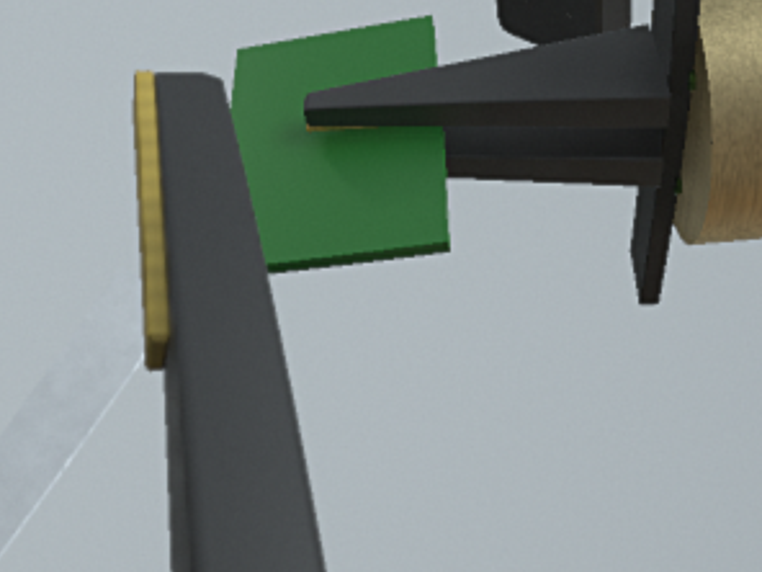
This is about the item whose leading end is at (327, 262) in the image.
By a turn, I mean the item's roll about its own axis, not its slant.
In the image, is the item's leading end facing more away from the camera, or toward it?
toward
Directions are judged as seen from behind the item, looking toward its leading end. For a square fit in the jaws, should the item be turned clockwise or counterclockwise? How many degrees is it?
6° counterclockwise
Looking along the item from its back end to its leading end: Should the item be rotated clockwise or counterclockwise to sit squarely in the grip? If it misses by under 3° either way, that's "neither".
counterclockwise
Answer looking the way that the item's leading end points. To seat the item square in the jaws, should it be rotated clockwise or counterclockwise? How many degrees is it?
6° counterclockwise
